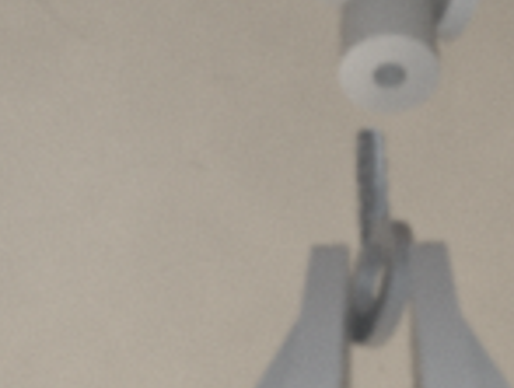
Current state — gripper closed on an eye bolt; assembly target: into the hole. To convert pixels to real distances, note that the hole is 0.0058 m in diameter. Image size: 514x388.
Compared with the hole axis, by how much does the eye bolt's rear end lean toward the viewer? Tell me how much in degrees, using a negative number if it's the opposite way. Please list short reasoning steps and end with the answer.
If it were straight, the eye bolt would be seen about 44° from end-on
It's seen about 41° from end-on
Its rear end leans 44 - 41 = 3° toward the viewer, so its tip points away from the viewer
Answer: +3
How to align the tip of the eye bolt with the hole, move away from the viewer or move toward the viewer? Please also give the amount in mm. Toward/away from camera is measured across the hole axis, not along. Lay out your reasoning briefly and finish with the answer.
Tip at (369, 137), hole at (389, 75)
Gap along the axis ≈ 9.9 mm
Pushed straight in, it lands at (369, 99)
Its miss has a component of 23.2 px away from the viewer
Scale that way ≈ 4.3 px/mm
Offset = 23.2 / 4.3 = 5.4 mm
Answer: toward, 5.4 mm
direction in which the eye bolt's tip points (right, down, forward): [-0.04, -0.71, 0.71]
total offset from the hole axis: 6.5 mm
